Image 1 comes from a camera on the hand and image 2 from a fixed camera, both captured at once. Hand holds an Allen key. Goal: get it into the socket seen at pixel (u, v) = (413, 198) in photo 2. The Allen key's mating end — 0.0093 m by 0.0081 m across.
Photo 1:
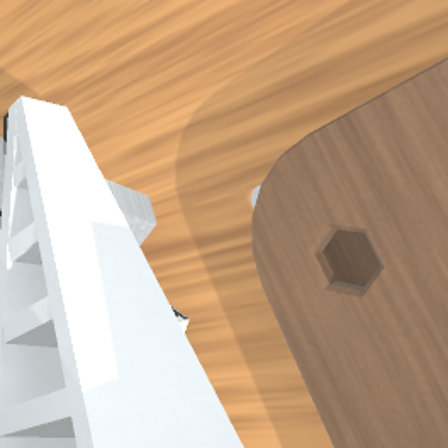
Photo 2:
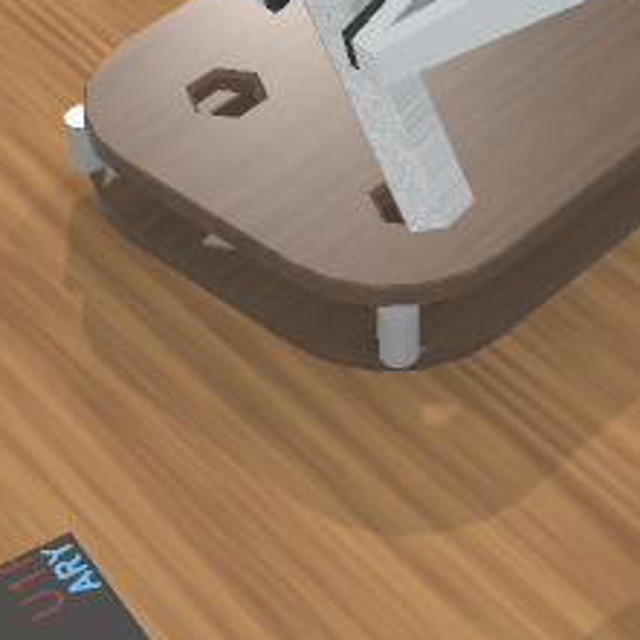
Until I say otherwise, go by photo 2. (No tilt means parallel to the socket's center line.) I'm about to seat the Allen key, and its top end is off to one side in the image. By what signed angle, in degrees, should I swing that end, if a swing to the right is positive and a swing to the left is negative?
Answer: 20°

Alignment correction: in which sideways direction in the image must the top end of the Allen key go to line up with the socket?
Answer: Right

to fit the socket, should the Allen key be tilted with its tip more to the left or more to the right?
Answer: left

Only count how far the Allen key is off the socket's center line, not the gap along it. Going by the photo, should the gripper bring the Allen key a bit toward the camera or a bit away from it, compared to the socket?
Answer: A bit away from the camera, 25 mm.

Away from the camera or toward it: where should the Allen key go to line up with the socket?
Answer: Away from it

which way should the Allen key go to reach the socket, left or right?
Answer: left

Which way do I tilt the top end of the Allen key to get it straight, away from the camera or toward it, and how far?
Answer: Toward the camera, 3 degrees

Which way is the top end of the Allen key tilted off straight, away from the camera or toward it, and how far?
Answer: Away from the camera, 3 degrees

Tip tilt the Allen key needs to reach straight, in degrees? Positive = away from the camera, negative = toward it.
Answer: +3°
